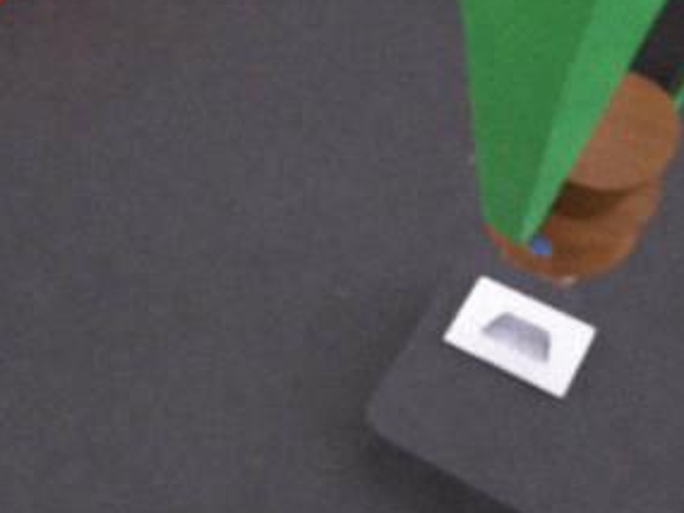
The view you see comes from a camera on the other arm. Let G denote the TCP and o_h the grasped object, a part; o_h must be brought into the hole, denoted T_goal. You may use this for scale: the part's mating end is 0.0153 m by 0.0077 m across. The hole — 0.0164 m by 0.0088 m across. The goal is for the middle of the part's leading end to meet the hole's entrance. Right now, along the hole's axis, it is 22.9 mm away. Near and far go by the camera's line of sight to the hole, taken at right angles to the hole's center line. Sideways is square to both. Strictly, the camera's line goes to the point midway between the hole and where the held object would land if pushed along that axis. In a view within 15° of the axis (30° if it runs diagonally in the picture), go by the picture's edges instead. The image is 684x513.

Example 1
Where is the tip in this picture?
(541, 259)

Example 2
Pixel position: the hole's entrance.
(519, 334)

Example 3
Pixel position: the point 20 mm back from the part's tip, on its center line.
(560, 211)

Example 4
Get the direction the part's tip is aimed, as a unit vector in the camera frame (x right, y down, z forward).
[0.13, 0.35, 0.93]

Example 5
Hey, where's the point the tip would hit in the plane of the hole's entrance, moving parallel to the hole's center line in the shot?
(514, 319)

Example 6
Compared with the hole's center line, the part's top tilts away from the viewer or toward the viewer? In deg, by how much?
14 deg toward

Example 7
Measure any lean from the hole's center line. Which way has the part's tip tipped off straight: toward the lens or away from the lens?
Away from the lens, by 14°.

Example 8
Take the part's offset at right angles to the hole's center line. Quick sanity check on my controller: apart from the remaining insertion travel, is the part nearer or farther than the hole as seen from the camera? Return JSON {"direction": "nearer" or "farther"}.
{"direction": "farther"}

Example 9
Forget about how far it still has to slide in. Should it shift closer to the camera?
Yes

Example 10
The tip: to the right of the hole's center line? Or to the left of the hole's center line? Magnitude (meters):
0.002 m left

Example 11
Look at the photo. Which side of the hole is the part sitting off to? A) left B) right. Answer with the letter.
A
